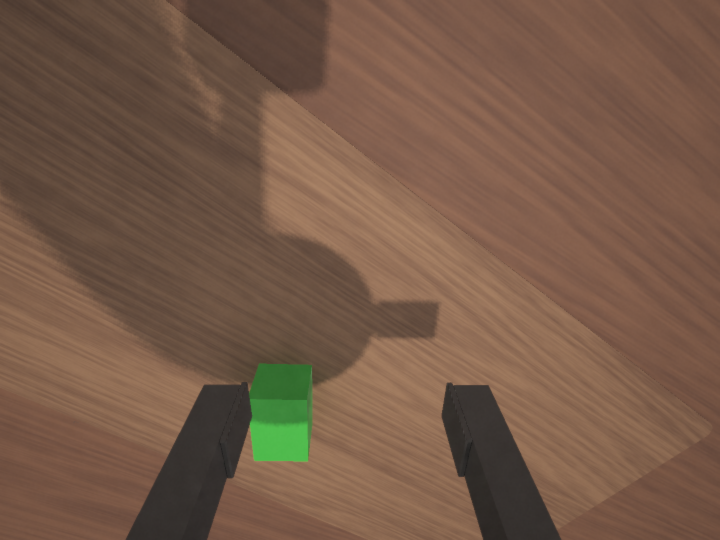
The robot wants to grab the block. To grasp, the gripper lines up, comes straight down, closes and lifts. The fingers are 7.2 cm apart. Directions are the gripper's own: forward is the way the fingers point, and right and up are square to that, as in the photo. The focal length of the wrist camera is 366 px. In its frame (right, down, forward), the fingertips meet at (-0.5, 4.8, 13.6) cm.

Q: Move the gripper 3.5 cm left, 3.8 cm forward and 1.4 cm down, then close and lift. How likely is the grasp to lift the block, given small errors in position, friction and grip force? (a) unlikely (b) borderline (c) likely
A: a
